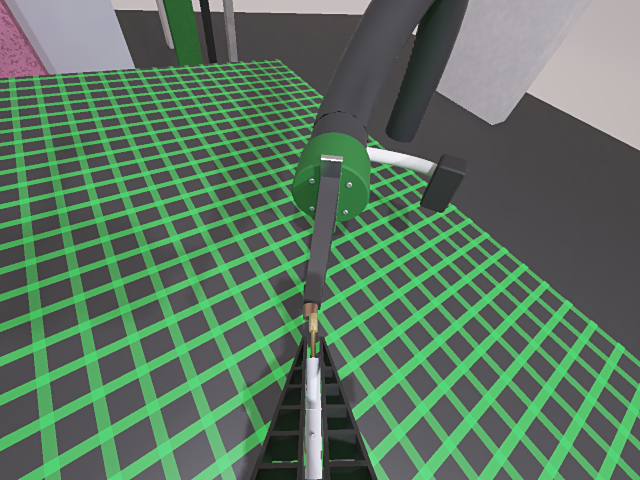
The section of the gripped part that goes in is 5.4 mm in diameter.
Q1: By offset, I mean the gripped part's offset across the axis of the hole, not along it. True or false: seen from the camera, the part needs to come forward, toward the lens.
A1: False
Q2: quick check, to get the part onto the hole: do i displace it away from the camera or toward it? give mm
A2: away from the camera, 8.0 mm
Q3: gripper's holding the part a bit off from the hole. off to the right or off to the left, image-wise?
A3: to the right
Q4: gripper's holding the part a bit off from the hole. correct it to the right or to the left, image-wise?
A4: to the left
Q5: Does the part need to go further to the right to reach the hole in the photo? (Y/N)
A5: N
